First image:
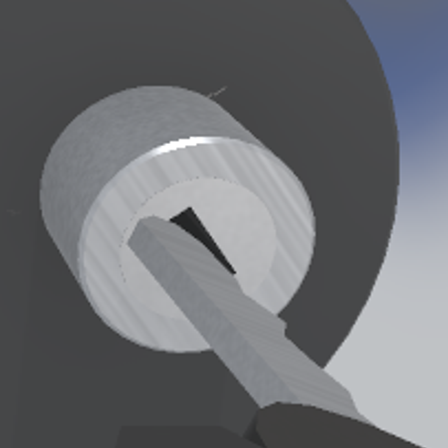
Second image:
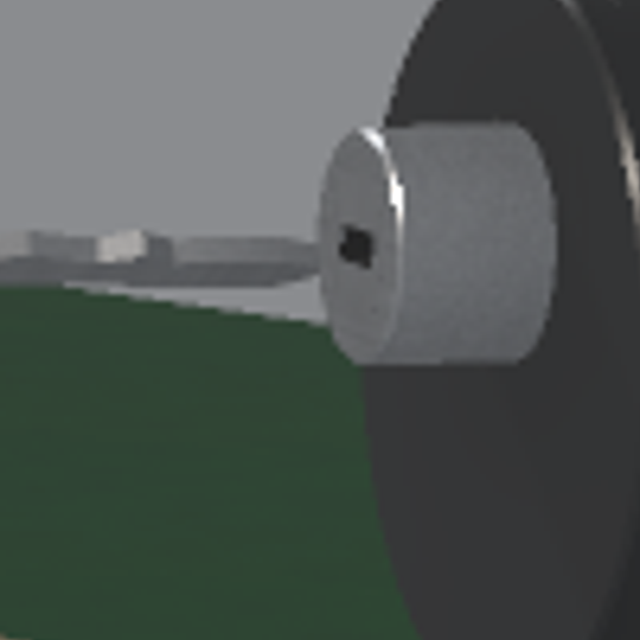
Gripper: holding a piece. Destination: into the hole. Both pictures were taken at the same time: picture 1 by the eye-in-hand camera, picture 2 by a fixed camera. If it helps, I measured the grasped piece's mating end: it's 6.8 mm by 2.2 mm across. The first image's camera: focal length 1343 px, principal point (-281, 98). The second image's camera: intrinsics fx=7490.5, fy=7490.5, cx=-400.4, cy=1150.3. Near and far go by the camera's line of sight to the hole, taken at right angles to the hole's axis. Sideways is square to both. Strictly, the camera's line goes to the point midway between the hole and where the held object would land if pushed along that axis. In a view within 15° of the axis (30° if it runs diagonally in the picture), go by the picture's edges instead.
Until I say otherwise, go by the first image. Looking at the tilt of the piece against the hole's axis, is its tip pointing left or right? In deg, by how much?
2° left

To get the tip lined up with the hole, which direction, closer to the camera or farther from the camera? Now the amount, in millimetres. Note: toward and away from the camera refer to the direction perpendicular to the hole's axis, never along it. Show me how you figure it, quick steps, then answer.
The first image: tip at (158, 231), hole at (197, 249)
The second image: tip at (314, 261), hole at (357, 246)
Let g be the gap along the axis, d the offset away from the first image's camera, and s the offset to the right in the first image
s ≈ -1.6 mm
In the first image it looks -2.9 mm out along the axis: 0.52 g + 0.85 d + 0.01 s = -2.9
In the second image it looks 3.5 mm out along the axis: 0.93 g - 0.36 d - 0.03 s = 3.5
Solving: g = 1.9 mm, d = -4.6 mm
Answer: 4.6 mm farther

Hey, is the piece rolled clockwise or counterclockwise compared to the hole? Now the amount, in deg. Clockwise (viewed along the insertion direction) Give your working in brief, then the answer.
Across its tip, its midline runs from (151, 243) to (164, 219)
Matched to the hole, that would run from (146, 239) to (170, 223)
So it's rolled about 31° counterclockwise
Answer: 31° counterclockwise
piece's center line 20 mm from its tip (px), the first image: (262, 347)
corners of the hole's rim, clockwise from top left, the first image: (158, 226), (190, 205), (236, 273), (205, 292)
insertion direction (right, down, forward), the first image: [-0.01, -0.32, 0.95]
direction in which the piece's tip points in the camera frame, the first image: [-0.03, -0.29, 0.96]
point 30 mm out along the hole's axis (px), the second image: (12, 254)
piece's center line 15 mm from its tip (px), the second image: (143, 258)
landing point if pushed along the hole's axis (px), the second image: (336, 260)
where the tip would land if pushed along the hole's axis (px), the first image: (150, 221)
